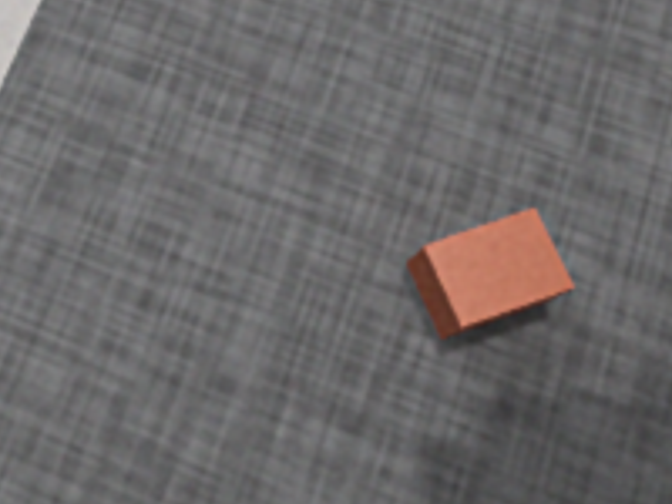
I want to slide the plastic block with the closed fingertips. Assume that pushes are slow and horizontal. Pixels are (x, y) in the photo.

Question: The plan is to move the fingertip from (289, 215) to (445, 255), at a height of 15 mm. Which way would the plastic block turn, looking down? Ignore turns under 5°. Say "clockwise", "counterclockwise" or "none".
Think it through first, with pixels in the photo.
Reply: In the photo, it goes mostly right.
The center of mass is at (487, 274). Projected to the push's height, it's at (493, 270).
The push's line passes through the center of mass.
Pushing right, through the center of mass, slides it with almost no turn.
Answer: none
